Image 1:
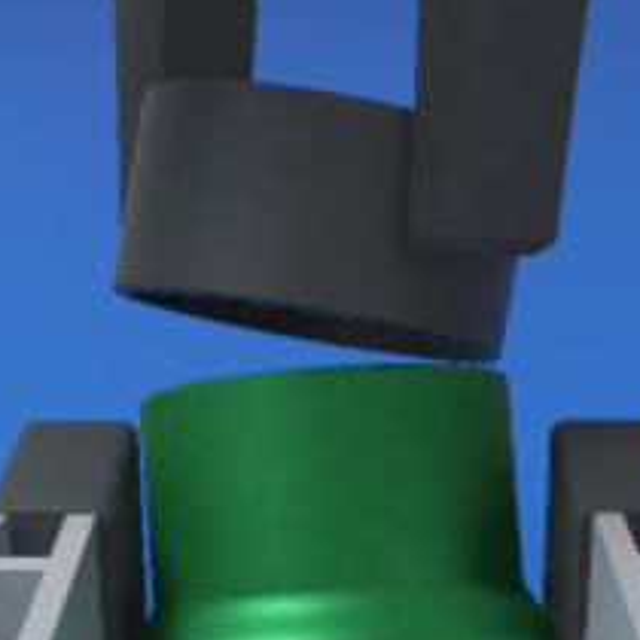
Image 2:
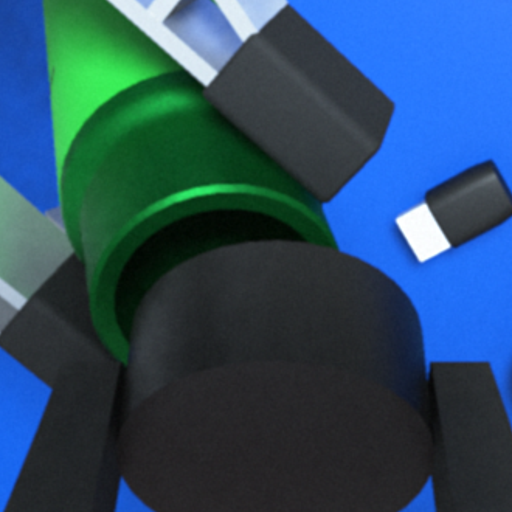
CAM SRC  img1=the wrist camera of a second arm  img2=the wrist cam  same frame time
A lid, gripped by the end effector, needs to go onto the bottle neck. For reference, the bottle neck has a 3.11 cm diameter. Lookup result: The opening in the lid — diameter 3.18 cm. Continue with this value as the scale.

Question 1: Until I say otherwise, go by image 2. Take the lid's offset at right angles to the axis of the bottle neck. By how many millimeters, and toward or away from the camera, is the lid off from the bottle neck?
4.3 mm away from the camera.
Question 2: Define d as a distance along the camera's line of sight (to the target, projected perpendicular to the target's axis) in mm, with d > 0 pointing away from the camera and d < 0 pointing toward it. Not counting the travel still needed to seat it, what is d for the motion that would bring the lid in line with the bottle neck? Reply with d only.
-4.3
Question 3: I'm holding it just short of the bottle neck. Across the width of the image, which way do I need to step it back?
To the left.
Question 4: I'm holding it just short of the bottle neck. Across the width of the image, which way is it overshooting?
To the right.
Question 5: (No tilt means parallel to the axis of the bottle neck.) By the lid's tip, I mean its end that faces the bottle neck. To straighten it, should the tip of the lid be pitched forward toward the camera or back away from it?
The tip should be pitched back away from the camera.
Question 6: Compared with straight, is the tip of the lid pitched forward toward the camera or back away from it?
The tip is pitched forward toward the camera.
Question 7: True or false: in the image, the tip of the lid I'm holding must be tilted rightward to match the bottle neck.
False
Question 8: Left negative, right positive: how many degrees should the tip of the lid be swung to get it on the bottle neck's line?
-13°
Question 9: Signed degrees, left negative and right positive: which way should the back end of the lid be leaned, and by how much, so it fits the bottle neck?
+13°
